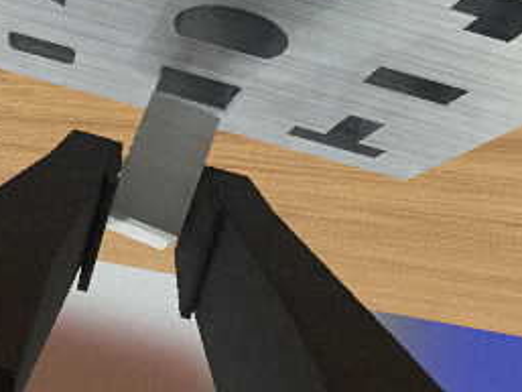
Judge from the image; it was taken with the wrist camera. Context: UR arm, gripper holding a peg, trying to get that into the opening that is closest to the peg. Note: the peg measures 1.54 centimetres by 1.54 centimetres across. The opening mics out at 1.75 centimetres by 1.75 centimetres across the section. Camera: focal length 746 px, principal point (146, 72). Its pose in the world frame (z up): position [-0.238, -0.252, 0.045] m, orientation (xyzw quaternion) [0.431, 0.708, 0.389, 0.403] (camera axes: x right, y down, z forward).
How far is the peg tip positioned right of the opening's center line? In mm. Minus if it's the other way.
-2.0
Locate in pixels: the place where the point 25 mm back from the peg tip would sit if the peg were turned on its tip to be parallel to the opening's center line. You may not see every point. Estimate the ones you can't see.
(156, 222)
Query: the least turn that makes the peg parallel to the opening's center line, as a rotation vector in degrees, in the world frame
[-7, -1, 0]
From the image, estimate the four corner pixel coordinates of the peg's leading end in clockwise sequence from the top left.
(158, 91), (216, 114), (203, 131), (150, 110)
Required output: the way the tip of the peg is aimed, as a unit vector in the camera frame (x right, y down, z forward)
[0.35, -0.86, 0.37]
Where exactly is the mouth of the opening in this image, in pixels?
(196, 91)
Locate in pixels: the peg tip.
(182, 112)
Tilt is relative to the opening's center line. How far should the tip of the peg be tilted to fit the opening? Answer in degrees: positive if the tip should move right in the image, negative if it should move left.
-7°
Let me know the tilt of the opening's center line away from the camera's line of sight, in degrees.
69°
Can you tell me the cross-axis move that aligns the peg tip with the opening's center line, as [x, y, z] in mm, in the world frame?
[2.4, 2.8, 0.0]
